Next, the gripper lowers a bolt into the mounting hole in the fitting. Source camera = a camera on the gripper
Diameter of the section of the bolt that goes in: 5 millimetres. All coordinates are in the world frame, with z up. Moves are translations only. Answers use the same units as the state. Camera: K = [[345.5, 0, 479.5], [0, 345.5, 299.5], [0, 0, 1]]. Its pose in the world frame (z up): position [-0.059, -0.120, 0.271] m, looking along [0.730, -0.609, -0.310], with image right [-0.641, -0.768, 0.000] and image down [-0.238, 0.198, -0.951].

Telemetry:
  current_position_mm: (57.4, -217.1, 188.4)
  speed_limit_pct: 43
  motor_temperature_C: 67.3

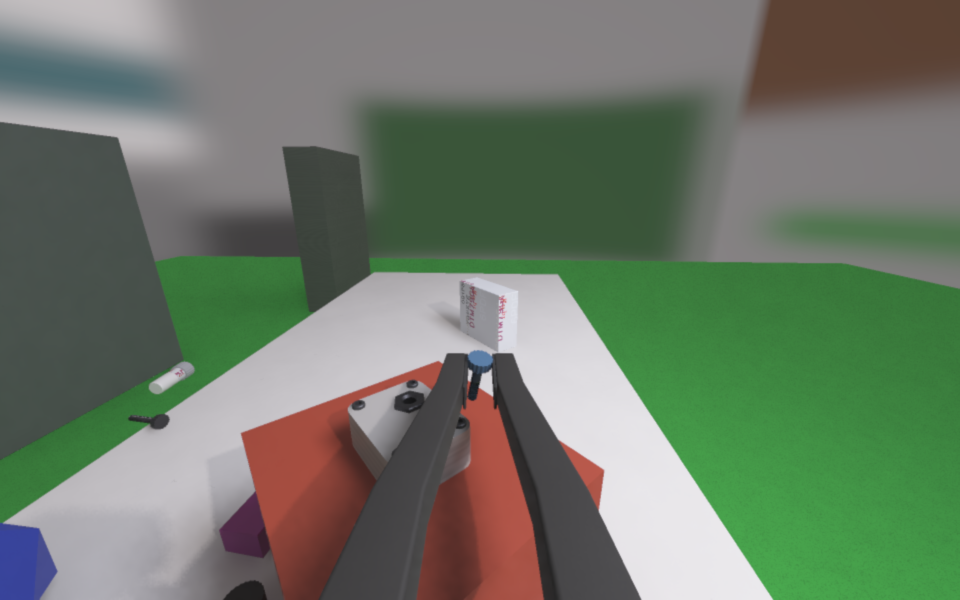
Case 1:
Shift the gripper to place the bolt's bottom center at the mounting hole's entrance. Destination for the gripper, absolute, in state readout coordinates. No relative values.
(77.3, -192.8, 187.7)
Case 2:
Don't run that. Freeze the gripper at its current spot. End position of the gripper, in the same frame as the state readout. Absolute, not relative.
(57.4, -217.1, 188.4)
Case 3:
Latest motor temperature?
67.3 C
